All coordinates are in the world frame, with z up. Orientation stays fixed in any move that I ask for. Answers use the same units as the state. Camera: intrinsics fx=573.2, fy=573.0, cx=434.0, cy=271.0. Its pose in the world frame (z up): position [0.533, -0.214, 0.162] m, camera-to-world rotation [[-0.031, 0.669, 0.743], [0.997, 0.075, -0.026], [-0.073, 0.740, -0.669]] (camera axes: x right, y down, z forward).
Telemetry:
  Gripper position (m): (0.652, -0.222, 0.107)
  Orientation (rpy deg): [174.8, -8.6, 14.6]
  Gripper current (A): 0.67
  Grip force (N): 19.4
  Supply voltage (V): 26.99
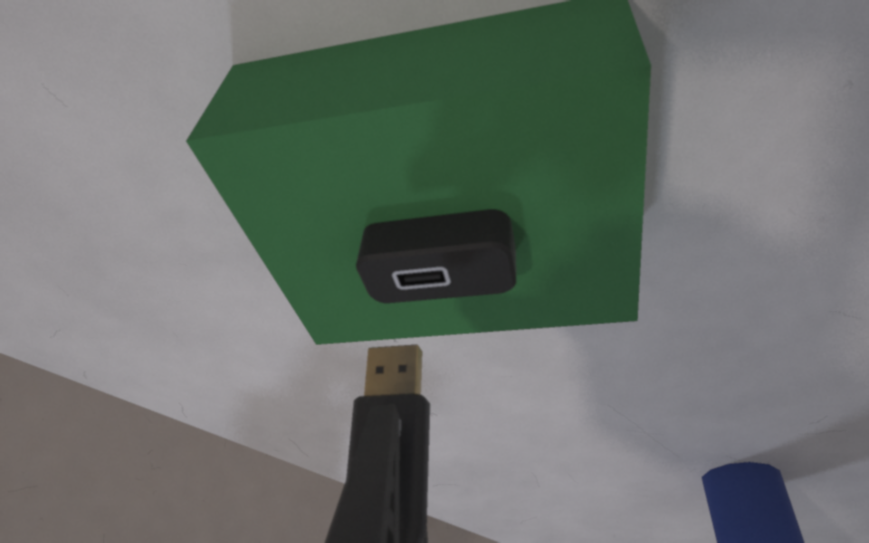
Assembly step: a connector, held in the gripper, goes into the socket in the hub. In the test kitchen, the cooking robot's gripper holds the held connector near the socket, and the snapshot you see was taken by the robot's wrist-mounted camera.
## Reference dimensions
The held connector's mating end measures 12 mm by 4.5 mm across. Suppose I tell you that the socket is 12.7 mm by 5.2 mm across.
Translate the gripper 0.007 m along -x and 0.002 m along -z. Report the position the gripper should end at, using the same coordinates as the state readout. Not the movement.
(0.645, -0.222, 0.105)
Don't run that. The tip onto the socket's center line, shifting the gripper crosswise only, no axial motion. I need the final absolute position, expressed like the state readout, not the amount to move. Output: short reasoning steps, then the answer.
Now at (0.652, -0.222, 0.107)
Move by (0.003, 0.004, 0.000)
x: 0.652 + 0.003 = 0.655
y: -0.222 + 0.004 = -0.218
z: 0.107 + 0.000 = 0.107
Answer: (0.655, -0.218, 0.107)
